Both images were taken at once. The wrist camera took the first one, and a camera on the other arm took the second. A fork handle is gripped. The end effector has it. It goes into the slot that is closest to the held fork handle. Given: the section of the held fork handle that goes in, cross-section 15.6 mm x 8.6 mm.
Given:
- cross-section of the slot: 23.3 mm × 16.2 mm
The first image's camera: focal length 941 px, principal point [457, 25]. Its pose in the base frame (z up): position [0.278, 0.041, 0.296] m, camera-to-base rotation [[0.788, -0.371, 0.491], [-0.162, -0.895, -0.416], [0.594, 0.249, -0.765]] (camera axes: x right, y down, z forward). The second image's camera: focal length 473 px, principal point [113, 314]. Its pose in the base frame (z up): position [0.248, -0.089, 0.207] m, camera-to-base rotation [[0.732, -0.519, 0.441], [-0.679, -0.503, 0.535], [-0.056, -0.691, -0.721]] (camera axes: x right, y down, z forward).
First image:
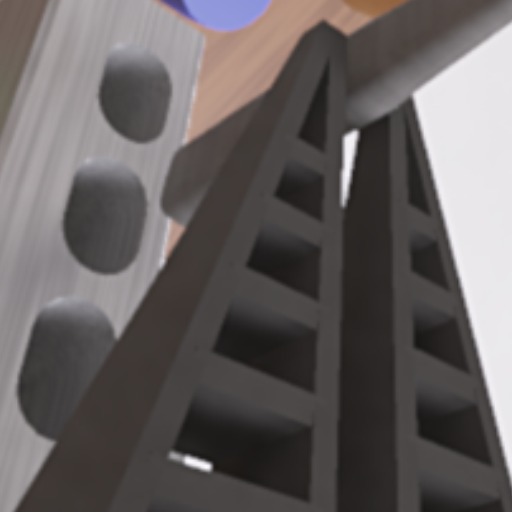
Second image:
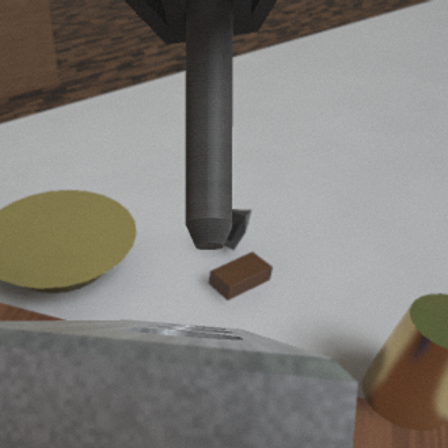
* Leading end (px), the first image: [174, 194]
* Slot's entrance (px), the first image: [107, 213]
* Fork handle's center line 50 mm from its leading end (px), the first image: [375, 67]
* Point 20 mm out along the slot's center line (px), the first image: [180, 173]
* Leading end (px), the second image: [208, 246]
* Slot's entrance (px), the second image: [190, 328]
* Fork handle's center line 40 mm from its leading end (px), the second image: [209, 40]
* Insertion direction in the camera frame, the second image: [-0.08, 1.00, 0.01]
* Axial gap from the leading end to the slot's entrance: 16 mm
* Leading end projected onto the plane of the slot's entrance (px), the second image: [202, 330]
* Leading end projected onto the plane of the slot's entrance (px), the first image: [115, 226]

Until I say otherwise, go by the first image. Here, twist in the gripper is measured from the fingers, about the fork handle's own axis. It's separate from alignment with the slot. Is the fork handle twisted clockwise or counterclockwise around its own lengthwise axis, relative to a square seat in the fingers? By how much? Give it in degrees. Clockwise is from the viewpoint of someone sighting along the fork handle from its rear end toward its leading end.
Counterclockwise, 1.0 deg

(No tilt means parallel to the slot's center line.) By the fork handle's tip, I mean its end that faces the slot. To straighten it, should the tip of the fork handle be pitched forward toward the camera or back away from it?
The tip should be pitched forward toward the camera.

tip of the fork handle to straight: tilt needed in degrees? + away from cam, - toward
-3.4°

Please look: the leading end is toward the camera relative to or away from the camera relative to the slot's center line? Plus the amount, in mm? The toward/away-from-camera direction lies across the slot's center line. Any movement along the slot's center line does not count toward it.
0 mm

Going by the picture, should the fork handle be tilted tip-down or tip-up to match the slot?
tip-up
